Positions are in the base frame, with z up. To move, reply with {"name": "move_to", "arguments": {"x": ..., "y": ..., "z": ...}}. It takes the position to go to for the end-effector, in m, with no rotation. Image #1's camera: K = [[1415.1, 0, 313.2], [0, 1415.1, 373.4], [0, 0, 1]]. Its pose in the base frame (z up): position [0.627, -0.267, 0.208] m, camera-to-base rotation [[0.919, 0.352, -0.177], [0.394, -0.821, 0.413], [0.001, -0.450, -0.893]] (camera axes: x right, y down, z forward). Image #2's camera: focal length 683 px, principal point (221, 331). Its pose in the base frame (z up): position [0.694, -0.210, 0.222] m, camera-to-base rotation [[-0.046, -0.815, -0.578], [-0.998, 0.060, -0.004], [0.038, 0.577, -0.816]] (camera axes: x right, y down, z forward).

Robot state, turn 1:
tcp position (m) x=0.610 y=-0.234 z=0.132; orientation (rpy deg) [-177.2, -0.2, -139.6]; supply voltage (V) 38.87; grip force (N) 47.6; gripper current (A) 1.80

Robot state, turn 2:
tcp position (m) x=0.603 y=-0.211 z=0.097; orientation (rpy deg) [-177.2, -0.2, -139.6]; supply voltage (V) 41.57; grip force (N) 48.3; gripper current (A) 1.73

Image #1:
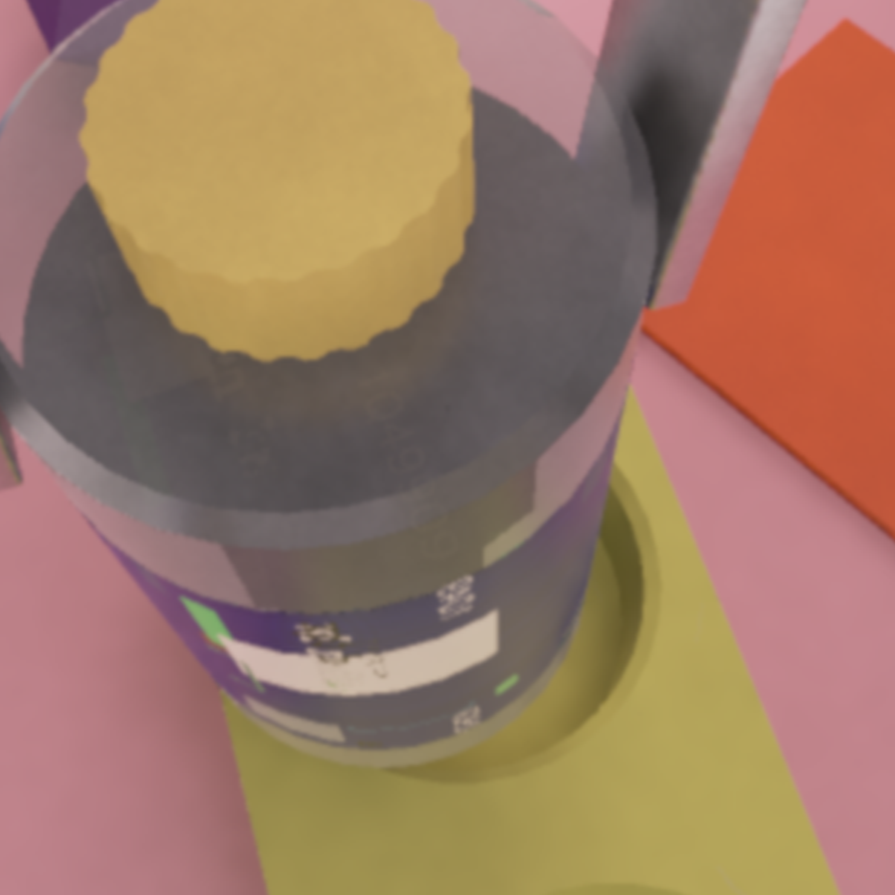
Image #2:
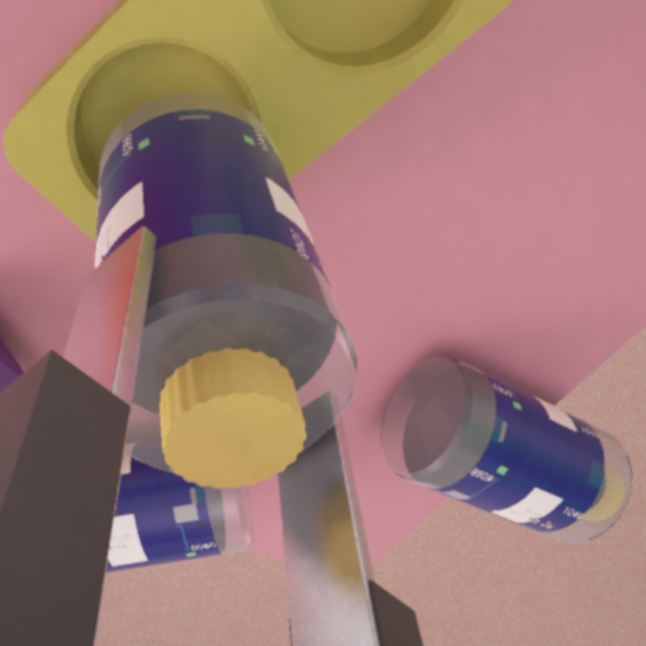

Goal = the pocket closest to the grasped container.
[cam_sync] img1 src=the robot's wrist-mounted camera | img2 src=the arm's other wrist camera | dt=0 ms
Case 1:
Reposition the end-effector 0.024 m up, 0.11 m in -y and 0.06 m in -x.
{"name": "move_to", "arguments": {"x": 0.543, "y": -0.321, "z": 0.121}}

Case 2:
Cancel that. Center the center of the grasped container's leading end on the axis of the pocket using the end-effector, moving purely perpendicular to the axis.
{"name": "move_to", "arguments": {"x": 0.611, "y": -0.204, "z": 0.097}}

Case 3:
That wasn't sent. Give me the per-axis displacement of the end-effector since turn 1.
x=-0.007 y=0.023 z=-0.035
